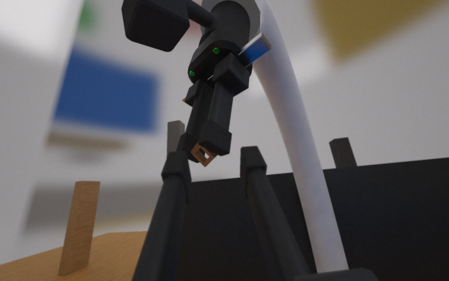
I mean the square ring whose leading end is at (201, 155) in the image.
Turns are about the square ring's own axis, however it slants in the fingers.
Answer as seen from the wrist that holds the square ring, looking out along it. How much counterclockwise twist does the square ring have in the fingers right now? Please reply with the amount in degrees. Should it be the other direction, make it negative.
-19
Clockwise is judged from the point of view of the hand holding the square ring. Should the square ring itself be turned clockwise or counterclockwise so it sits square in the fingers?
Counterclockwise
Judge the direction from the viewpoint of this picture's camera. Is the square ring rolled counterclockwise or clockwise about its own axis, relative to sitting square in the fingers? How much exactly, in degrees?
Counterclockwise, 19°
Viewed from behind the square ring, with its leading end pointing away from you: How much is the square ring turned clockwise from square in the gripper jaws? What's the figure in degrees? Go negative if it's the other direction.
19
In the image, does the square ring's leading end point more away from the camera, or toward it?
Toward
